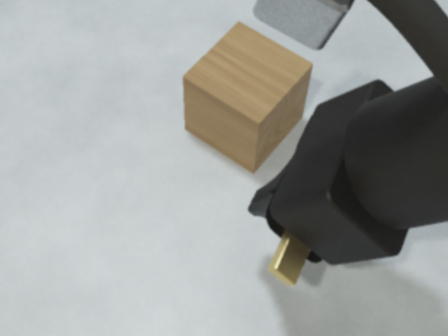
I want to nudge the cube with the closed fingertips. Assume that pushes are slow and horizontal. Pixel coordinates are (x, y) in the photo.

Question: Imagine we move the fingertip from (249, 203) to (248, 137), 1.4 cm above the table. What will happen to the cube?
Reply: It slides, and turns counterclockwise by about 5° (seen from above).
